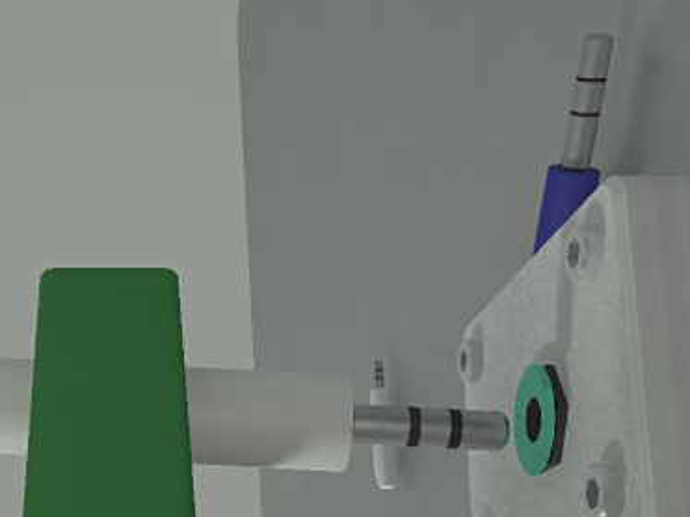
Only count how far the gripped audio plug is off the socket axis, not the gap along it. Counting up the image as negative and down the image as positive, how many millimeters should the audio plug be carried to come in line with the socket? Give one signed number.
-1.1 mm

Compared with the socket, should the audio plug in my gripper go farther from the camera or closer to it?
It should go farther from the camera.

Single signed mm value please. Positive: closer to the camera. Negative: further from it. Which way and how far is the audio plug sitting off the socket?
2.5

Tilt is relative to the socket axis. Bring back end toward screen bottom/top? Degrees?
Toward screen bottom, 2°
